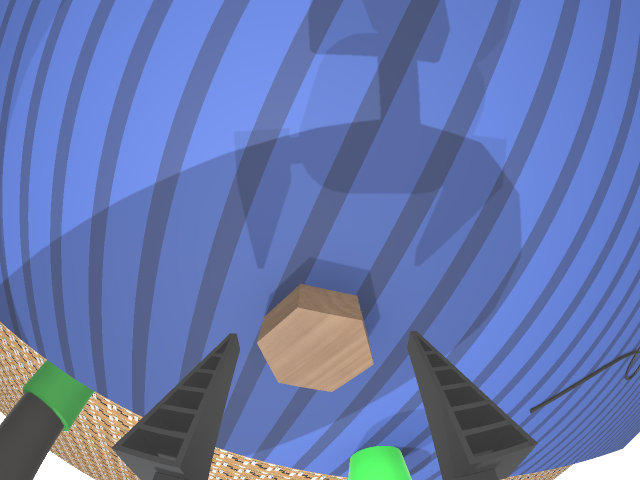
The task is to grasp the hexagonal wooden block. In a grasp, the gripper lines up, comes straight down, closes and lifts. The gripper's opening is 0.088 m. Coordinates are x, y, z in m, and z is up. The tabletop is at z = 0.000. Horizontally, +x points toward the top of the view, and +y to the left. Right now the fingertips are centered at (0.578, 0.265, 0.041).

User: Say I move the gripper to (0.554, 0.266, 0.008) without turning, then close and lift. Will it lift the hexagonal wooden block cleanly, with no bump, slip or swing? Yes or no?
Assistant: Yes
